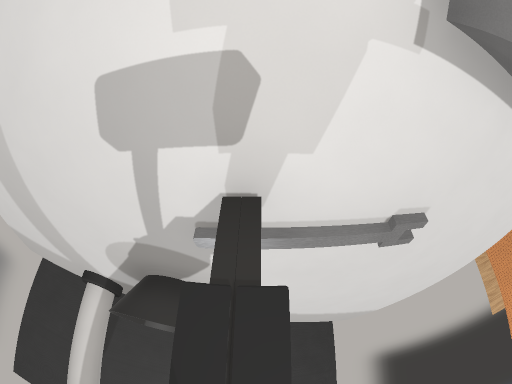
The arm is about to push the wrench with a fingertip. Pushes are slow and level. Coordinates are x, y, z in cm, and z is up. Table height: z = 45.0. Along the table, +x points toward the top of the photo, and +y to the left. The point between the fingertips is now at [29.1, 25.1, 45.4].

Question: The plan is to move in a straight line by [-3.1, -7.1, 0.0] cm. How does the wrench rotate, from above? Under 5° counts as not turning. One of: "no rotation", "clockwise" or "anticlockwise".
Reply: no rotation
